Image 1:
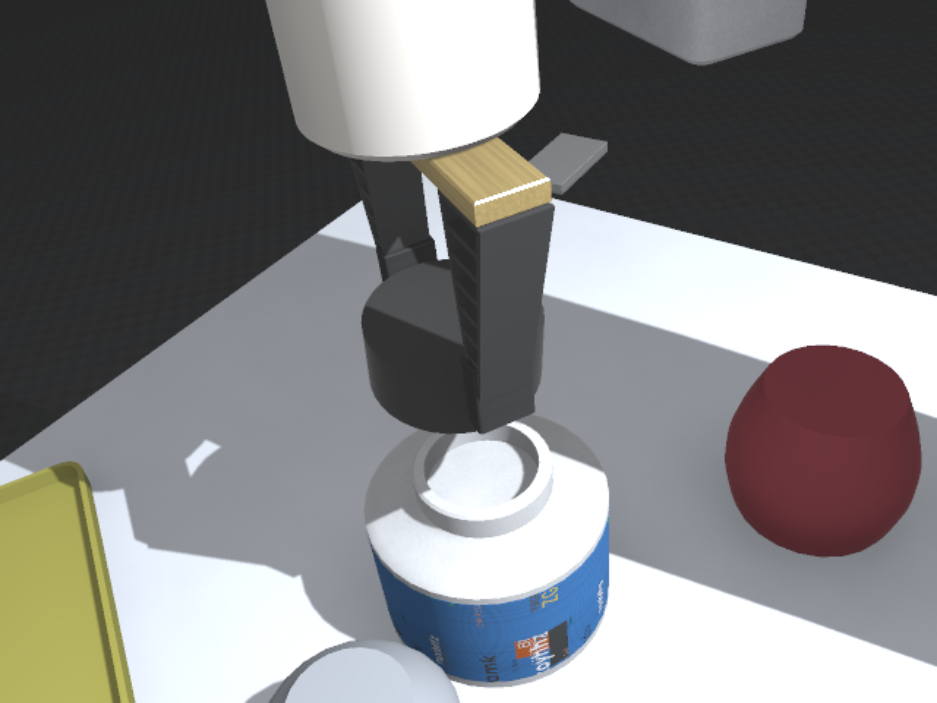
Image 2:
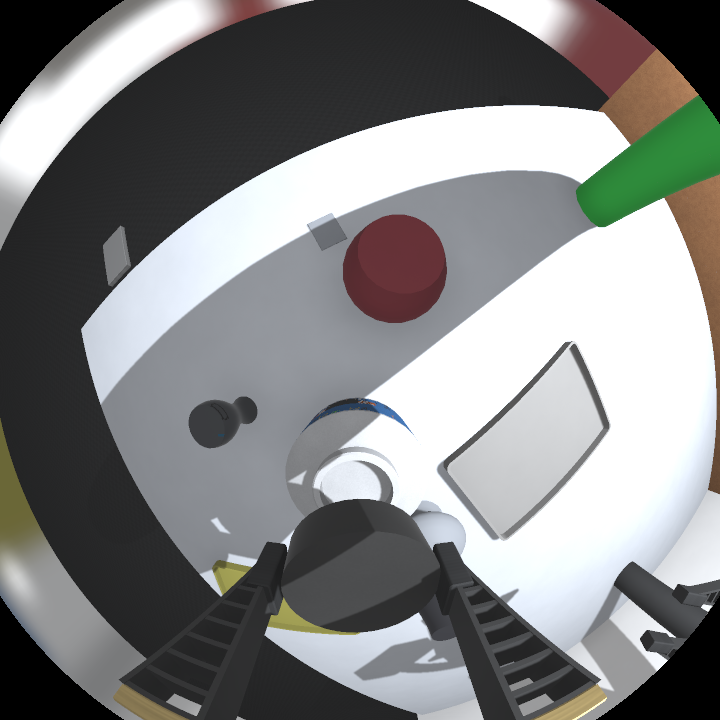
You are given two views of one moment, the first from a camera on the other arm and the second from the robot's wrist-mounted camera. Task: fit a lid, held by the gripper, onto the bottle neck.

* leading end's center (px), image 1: (455, 369)
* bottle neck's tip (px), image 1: (481, 463)
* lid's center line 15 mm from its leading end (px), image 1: (453, 333)
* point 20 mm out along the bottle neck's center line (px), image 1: (475, 421)
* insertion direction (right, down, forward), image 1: [0.10, 0.76, 0.64]
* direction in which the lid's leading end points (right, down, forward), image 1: [0.02, 0.72, 0.69]
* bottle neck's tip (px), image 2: (356, 493)
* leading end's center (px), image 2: (356, 553)
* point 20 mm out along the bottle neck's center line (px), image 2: (355, 512)
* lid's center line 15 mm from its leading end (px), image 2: (360, 578)
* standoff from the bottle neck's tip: 45.5 mm
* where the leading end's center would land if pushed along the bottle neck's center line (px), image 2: (357, 500)
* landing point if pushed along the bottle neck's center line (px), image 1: (470, 469)

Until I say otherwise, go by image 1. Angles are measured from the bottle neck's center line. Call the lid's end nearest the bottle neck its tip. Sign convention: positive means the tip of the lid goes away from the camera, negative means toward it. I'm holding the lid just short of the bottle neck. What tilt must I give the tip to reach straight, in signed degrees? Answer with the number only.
-4

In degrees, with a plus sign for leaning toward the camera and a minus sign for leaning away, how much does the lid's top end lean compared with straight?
+4°

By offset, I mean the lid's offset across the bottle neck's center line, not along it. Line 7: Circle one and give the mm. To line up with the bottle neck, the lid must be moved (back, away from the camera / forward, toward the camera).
Back, away from the camera, 2.3 mm

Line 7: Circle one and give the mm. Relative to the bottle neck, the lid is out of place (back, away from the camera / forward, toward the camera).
Forward, toward the camera, 2.3 mm

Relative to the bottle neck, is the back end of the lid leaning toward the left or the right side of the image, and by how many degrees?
Toward the right side, 4 degrees

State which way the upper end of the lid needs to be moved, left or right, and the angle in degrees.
Left, 4 degrees

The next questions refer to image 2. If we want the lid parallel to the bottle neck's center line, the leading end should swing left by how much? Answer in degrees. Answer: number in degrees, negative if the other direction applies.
-5

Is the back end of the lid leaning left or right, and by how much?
Right, 5°

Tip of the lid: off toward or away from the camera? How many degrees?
Away, 2°
